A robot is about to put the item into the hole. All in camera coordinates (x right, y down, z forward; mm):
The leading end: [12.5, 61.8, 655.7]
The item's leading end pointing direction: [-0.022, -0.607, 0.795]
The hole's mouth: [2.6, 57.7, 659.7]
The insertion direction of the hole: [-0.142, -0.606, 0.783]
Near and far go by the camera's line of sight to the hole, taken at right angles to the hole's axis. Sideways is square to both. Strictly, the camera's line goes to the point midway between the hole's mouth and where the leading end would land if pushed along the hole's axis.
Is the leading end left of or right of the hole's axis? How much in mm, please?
right, 8.7 mm
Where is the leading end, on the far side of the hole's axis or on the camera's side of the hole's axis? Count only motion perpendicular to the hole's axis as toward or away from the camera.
far side
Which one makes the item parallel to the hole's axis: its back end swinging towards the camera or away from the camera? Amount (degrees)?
away, 2 degrees
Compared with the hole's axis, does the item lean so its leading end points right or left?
right
